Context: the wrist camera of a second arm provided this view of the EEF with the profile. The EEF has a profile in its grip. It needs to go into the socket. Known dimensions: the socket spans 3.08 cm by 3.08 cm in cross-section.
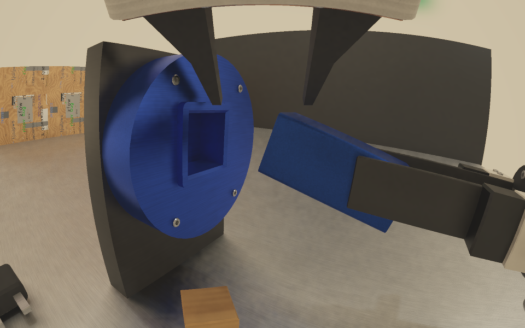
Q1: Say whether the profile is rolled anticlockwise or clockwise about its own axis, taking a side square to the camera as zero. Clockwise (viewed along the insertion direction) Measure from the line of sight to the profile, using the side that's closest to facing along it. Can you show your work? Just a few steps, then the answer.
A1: Across its tip, its midline runs from (268, 166) to (288, 112)
Square to the camera, that would run from (266, 166) to (290, 113)
So it's rolled about 13° anticlockwise
Answer: Anticlockwise

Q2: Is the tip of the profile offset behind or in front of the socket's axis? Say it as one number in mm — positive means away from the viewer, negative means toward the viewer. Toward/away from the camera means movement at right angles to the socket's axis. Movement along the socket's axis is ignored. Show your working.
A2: Tip at (278, 139), socket at (209, 142)
Gap along the axis ≈ 33.1 mm
Pushed straight in, it lands at (224, 132)
Its miss has a component of 13.0 px away from the viewer
Scale that way ≈ 1.07 px/mm
Offset = 13.0 / 1.07 = 12.1 mm
Answer: 12.1

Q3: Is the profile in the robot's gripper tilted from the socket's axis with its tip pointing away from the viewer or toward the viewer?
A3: Toward

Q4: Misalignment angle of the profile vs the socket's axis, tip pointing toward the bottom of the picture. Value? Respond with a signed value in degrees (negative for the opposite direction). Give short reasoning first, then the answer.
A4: Tip at (278, 139)
30 mm back along its center line: (332, 164)
If it were straight, that would be at (336, 148)
The difference has a component of 16.7 px toward the bottom of the picture
At about 2.1 px/mm, that's 16.7 / 2.1 = 8.0 mm
Its rear end leans asin(8.0 / 30) = 15° that way, so its tip points toward the top of the picture
Answer: -15

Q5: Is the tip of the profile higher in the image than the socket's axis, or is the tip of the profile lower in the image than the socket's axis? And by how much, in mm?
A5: 6.1 mm higher

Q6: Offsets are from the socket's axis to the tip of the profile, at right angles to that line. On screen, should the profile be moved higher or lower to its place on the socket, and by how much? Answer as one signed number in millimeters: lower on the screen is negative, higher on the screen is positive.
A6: -6.1 mm

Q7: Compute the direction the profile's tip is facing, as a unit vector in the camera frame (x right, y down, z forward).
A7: [-0.87, -0.42, 0.27]

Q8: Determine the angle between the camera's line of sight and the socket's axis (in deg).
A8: 53

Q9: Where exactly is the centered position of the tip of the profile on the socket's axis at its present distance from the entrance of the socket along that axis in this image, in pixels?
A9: (266, 151)
